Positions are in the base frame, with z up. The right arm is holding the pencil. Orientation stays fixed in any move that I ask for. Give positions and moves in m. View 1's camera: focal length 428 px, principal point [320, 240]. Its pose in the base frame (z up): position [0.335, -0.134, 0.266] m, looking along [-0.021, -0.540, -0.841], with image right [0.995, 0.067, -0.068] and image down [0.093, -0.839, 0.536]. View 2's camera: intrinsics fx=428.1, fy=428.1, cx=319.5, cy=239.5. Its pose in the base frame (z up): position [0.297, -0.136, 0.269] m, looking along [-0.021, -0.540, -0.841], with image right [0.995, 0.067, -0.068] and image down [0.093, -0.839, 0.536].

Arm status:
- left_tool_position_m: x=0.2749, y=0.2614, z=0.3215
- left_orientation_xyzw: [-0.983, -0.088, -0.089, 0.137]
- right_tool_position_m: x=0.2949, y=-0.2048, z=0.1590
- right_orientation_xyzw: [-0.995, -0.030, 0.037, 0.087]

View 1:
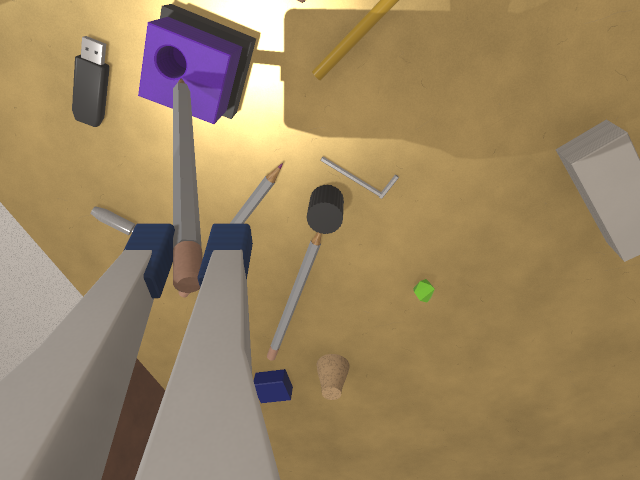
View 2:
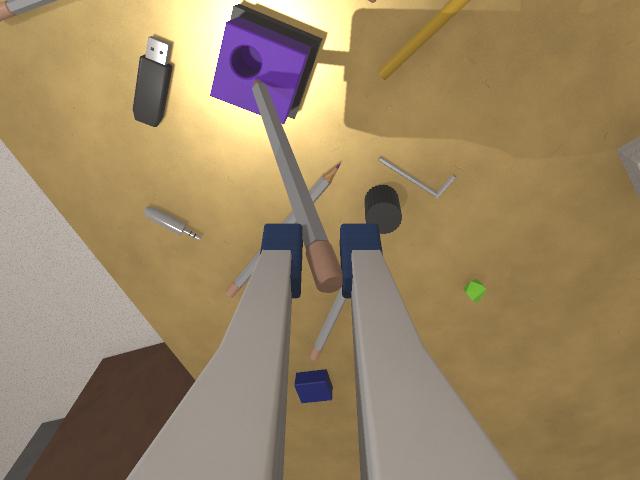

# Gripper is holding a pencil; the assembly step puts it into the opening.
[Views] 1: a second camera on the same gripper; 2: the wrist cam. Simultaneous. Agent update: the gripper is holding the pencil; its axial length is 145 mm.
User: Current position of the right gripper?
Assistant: x=0.2949, y=-0.2048, z=0.1590
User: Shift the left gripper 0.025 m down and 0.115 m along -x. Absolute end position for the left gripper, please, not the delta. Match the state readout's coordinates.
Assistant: x=0.1599, y=0.2614, z=0.2965
